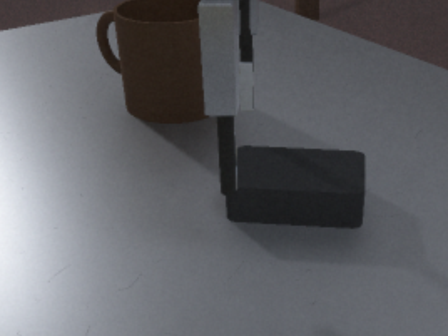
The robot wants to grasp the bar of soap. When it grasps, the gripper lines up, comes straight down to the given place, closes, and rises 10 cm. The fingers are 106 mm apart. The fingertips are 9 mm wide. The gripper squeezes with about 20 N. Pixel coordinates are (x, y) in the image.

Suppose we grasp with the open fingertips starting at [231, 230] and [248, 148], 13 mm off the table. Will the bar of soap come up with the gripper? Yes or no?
Yes
